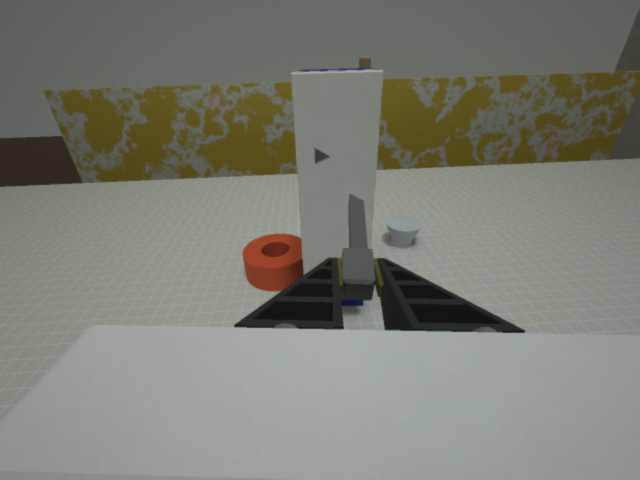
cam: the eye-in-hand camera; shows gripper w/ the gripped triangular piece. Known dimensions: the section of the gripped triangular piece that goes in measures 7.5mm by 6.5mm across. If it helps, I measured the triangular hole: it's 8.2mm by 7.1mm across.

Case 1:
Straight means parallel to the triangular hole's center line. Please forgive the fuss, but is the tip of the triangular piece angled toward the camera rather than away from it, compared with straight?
Yes
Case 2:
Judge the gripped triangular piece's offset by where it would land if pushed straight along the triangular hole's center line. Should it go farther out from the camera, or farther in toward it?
Farther in toward the camera, 16.7 mm.
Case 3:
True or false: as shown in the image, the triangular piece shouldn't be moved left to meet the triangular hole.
False
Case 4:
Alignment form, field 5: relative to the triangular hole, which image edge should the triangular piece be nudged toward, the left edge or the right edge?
Left edge
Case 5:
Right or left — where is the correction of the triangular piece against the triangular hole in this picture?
Left
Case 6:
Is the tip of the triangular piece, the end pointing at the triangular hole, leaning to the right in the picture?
Yes
